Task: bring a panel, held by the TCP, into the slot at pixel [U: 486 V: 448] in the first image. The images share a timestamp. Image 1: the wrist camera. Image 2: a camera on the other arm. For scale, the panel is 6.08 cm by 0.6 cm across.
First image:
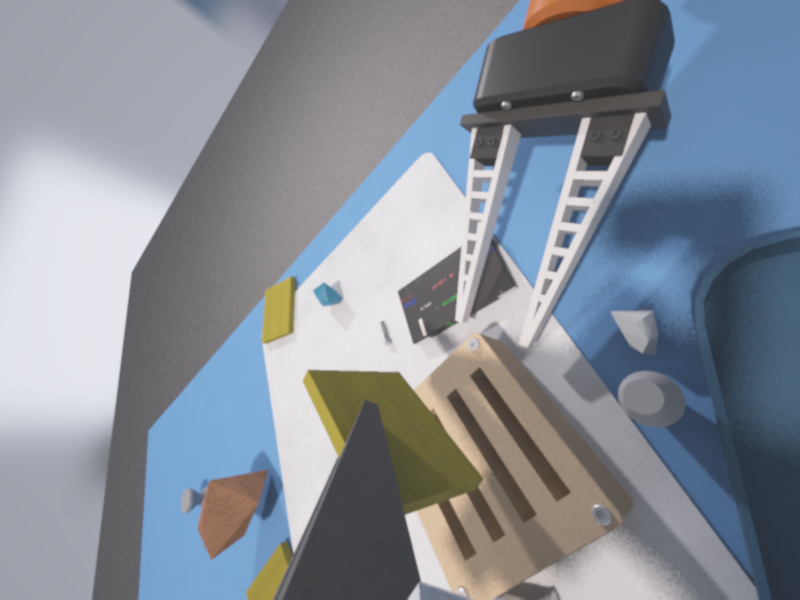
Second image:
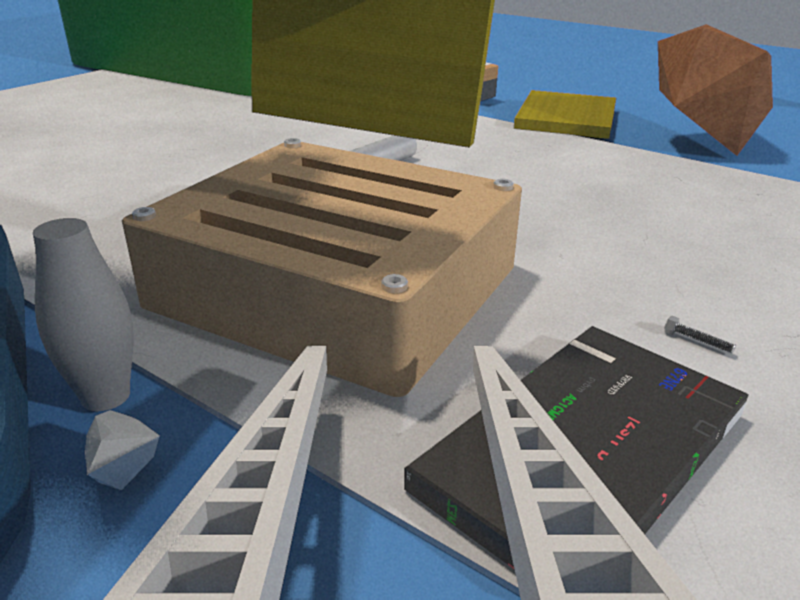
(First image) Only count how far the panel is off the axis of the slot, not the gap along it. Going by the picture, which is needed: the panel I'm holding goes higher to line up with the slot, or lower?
lower
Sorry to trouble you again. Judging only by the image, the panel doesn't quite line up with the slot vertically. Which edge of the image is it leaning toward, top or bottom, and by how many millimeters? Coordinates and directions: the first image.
Top, 13 mm
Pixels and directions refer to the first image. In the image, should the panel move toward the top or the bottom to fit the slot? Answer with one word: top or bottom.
bottom
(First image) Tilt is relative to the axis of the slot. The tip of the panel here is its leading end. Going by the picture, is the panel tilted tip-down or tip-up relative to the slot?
tip-up
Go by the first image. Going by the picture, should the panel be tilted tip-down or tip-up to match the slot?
tip-down
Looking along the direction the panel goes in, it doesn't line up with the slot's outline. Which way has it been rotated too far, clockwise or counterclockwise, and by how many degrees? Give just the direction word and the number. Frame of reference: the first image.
counterclockwise 12
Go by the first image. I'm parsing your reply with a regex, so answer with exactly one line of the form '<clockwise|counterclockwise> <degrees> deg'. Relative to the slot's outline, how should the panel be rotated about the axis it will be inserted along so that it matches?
clockwise 12 deg
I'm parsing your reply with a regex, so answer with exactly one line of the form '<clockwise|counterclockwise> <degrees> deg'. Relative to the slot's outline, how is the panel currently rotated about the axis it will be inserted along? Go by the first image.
counterclockwise 12 deg
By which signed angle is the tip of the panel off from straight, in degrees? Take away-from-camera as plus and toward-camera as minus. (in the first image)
-8°
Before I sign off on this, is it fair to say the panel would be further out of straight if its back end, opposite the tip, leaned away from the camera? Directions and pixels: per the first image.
Yes
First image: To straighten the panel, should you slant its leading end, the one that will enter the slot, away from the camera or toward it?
away
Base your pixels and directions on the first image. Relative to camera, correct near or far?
Near
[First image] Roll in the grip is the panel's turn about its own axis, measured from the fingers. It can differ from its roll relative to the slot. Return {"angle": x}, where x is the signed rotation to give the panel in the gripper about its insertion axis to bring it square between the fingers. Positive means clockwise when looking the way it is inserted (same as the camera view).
{"angle": -2}
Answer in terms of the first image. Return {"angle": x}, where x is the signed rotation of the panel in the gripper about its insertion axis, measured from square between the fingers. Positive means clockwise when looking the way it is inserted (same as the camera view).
{"angle": 2}
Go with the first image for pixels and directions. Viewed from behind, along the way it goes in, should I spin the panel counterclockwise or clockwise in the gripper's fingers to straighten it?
counterclockwise
